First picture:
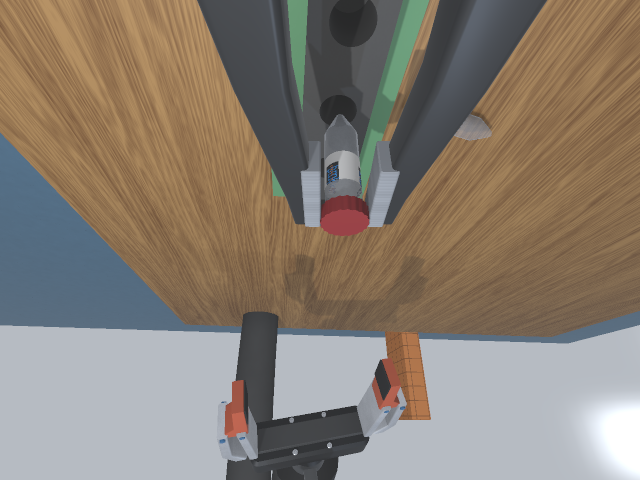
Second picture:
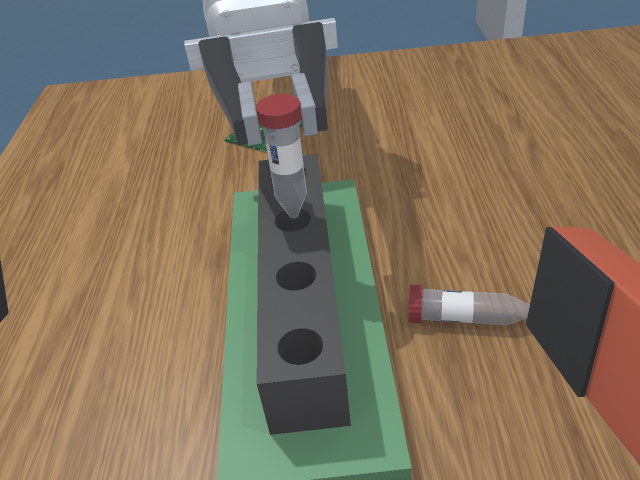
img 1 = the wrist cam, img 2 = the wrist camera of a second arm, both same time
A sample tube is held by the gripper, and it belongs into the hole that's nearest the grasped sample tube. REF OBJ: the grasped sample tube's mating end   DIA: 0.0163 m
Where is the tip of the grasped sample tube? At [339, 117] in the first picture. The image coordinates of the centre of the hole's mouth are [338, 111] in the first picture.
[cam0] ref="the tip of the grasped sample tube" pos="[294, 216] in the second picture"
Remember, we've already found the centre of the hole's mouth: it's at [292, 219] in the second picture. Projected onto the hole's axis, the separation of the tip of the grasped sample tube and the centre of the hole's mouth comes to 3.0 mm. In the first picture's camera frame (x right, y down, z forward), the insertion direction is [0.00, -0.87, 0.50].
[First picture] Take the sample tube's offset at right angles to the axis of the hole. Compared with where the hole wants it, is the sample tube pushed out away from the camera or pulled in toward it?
Pushed out
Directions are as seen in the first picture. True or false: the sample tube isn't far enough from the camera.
False
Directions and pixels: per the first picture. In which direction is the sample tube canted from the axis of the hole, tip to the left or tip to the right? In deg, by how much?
0°
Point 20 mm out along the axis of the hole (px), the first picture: [339, 139]
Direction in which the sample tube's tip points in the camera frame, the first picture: [0.00, -0.87, 0.50]
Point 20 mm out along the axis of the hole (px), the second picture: [288, 188]
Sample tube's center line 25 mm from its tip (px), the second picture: [288, 176]
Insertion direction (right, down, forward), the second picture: [0.09, 0.75, 0.65]
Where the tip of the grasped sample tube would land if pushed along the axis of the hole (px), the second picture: [294, 220]
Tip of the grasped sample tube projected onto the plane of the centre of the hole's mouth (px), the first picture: [339, 113]
